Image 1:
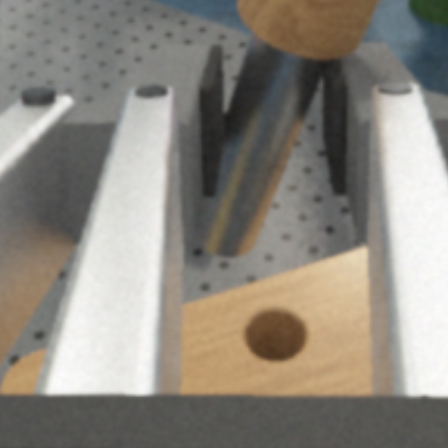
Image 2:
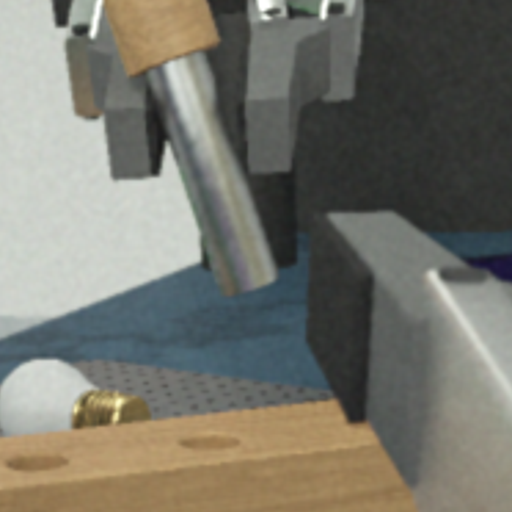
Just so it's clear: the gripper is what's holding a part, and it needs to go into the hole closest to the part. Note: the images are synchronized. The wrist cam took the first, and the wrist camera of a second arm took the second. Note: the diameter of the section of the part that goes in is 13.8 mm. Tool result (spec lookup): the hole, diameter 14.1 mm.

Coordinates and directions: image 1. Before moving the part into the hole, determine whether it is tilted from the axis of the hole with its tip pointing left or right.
left

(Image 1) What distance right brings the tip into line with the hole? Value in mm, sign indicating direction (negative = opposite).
10.3

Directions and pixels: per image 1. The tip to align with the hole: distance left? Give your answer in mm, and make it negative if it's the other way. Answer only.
-10.3
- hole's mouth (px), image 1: (275, 334)
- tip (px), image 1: (223, 231)
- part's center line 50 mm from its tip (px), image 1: (295, 31)
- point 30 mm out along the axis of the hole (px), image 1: (274, 246)
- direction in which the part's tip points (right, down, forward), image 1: [-0.25, 0.73, 0.63]
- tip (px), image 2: (250, 285)
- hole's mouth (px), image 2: (210, 440)
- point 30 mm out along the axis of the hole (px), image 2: (205, 313)
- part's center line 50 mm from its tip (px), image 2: (177, 72)
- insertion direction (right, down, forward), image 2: [0.07, 0.98, 0.19]
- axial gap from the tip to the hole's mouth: 35.7 mm
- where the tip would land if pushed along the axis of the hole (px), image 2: (255, 439)
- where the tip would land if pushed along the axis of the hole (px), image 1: (230, 338)
